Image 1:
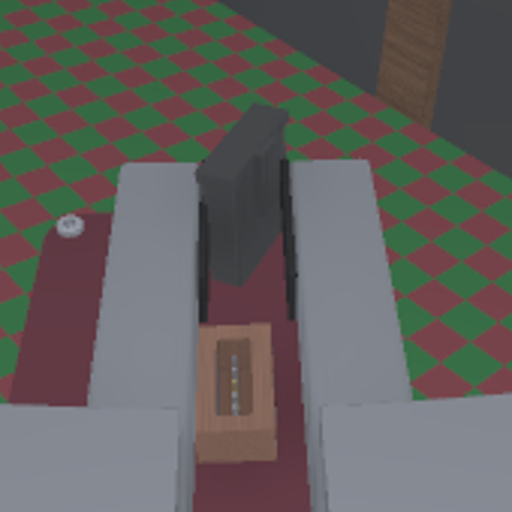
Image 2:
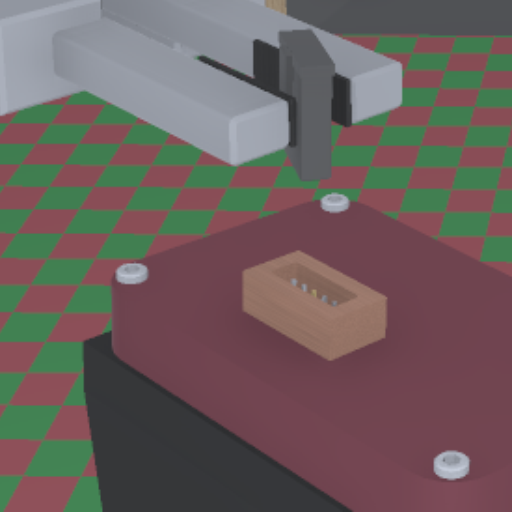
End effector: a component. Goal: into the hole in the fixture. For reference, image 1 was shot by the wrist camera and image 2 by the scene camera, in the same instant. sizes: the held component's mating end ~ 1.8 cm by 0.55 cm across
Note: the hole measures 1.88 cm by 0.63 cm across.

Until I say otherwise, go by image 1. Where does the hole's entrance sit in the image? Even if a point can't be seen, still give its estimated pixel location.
[233, 375]

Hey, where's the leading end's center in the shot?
[251, 249]

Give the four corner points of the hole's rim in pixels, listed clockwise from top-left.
[216, 339], [251, 337], [253, 414], [215, 416]

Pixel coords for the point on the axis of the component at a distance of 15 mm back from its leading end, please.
[245, 175]

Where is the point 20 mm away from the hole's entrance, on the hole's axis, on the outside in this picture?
[226, 292]

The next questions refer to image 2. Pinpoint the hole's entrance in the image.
[314, 283]

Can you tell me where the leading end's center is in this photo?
[305, 161]

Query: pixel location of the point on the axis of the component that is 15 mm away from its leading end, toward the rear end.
[306, 83]

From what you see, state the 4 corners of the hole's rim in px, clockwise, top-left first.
[269, 271], [295, 261], [359, 296], [333, 307]

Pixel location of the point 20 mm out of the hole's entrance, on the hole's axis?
[316, 185]

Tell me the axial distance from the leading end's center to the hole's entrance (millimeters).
27 mm

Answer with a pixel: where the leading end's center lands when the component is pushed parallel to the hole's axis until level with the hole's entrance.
[303, 295]

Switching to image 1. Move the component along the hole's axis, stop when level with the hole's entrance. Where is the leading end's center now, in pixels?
[259, 364]

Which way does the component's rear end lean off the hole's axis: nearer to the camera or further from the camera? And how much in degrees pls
nearer, 1°

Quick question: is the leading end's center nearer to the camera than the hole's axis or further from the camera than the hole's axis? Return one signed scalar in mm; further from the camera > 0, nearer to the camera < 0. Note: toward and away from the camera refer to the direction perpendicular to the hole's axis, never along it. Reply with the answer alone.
+2

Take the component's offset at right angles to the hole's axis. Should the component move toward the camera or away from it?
toward

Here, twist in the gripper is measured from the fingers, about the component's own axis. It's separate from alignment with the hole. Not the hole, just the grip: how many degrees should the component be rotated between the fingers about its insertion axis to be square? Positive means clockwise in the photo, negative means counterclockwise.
-27°

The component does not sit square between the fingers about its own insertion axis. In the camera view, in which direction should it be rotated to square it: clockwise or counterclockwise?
Counterclockwise

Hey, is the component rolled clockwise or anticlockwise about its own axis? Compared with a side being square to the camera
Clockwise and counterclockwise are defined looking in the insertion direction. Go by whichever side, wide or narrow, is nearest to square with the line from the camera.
clockwise

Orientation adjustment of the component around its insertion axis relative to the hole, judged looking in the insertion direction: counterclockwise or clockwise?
counterclockwise
